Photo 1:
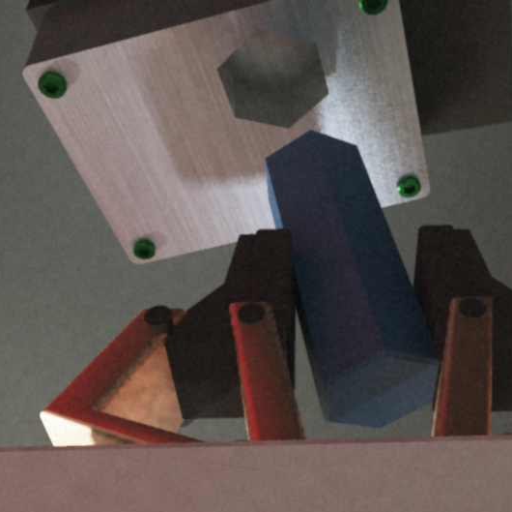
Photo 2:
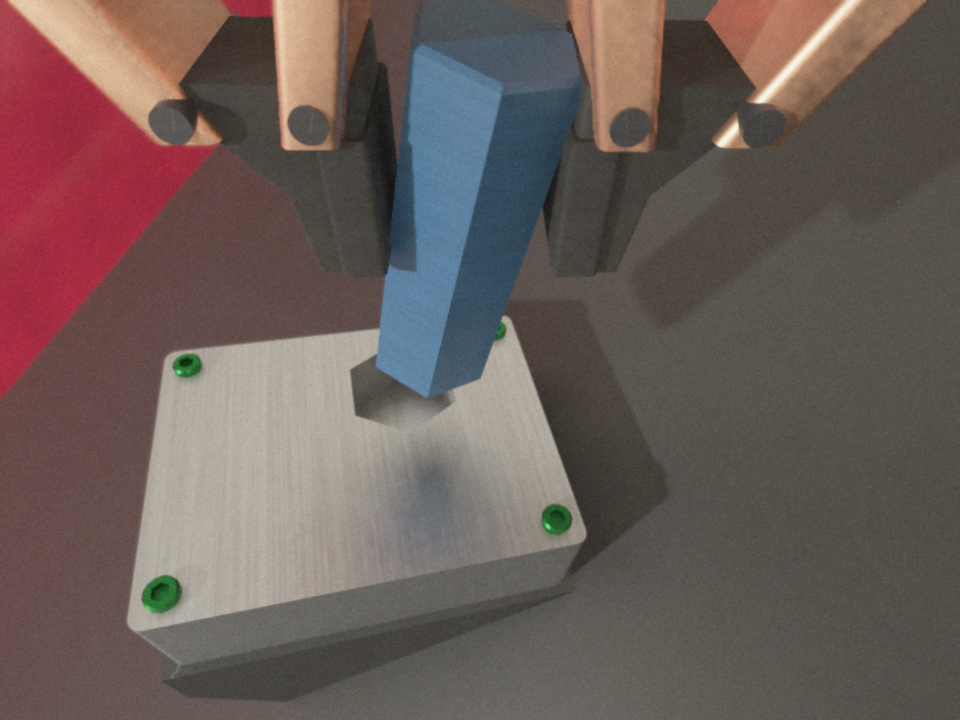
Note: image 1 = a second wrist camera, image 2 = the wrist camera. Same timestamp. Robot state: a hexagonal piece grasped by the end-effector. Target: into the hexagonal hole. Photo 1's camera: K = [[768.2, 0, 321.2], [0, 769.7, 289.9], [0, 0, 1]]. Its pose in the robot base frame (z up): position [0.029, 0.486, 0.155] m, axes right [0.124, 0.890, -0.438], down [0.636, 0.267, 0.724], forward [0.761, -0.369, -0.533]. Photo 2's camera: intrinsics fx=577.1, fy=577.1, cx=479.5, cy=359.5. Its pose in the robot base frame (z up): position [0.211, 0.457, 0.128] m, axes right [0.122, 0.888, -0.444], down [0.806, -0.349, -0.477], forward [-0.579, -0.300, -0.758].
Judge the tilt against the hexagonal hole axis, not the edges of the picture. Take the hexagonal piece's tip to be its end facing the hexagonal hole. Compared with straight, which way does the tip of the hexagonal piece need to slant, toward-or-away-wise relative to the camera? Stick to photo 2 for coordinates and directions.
Toward the camera
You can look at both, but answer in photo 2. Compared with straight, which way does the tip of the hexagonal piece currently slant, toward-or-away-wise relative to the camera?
Away from the camera
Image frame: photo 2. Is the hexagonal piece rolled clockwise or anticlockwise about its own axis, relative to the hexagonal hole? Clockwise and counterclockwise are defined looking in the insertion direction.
clockwise
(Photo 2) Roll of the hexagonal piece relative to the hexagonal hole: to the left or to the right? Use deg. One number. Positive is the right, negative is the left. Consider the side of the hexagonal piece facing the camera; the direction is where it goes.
-12
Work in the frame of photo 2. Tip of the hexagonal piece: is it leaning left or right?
Left.
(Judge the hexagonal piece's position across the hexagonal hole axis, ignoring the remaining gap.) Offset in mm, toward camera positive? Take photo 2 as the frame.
9 mm
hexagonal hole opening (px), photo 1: (274, 81)
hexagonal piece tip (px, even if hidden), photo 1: (311, 170)
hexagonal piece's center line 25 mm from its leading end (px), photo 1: (336, 249)
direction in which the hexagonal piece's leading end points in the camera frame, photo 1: [-0.21, -0.73, 0.65]
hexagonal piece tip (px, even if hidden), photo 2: (429, 351)
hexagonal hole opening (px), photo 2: (402, 385)
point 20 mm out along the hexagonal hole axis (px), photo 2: (399, 328)
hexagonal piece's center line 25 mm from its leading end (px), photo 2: (450, 259)
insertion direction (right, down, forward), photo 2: [-0.08, 0.64, 0.77]
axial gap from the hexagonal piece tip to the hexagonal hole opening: 23 mm
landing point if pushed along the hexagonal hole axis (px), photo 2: (428, 417)
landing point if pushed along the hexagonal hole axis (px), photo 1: (303, 112)
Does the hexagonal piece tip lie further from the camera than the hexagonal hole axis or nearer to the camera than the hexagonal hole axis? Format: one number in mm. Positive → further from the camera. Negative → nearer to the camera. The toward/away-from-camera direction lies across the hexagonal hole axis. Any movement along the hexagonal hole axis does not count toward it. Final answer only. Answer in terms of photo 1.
9
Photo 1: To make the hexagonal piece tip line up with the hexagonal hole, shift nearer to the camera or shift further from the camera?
nearer
